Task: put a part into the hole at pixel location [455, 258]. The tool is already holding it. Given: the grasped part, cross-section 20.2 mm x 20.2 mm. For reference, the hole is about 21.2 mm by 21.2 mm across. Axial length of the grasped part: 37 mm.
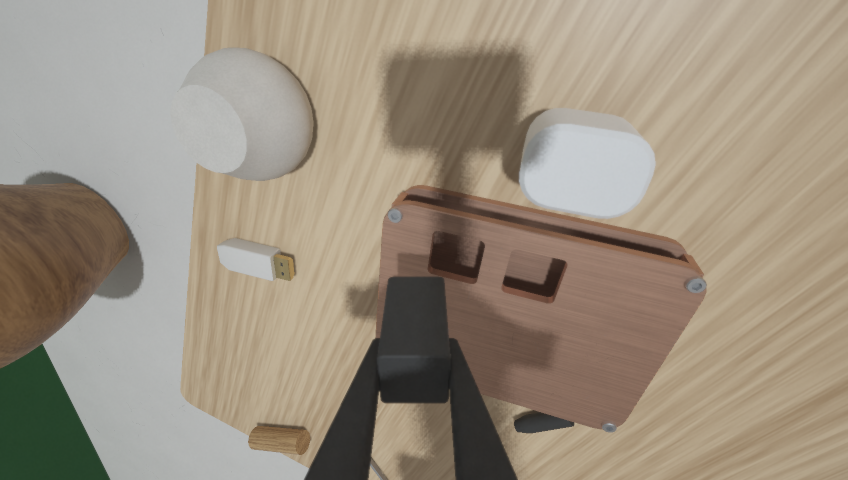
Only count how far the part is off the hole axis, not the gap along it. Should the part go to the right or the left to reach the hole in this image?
The right

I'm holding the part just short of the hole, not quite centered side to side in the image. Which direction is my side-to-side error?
Leftward.

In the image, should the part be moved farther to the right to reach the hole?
Yes

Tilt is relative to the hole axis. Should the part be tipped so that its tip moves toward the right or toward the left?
Its tip should move toward the right.

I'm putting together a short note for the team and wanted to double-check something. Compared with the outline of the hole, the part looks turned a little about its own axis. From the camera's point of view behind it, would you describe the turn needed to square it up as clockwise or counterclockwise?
Clockwise

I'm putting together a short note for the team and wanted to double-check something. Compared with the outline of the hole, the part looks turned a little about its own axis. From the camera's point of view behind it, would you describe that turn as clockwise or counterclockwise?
Counterclockwise

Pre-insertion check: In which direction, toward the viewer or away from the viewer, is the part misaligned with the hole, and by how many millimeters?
Away from the viewer, 7.9 mm

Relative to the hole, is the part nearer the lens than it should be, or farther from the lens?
Farther
